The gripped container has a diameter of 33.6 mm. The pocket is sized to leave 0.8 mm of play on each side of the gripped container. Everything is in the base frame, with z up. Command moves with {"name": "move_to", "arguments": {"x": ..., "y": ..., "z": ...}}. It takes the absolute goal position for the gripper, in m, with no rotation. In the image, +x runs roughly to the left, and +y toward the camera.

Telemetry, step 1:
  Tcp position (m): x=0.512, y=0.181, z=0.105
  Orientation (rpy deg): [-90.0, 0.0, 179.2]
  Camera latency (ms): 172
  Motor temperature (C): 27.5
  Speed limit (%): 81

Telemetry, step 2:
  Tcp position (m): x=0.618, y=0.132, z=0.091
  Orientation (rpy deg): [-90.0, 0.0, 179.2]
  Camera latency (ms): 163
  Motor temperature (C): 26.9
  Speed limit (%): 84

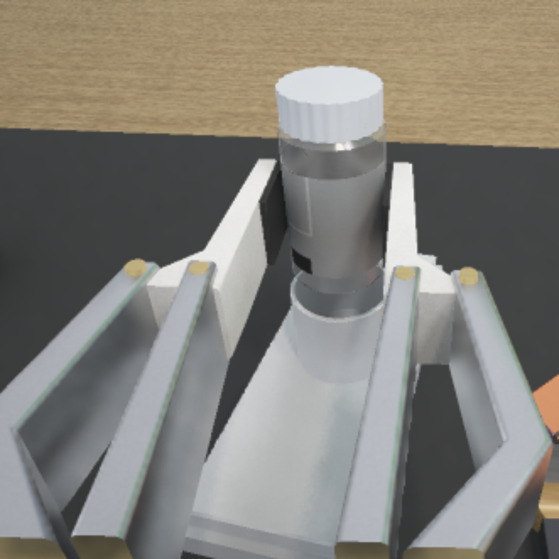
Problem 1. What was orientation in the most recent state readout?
[-90.0, 0.0, 179.2]
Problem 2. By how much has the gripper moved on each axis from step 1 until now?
x=0.106, y=-0.049, z=-0.014
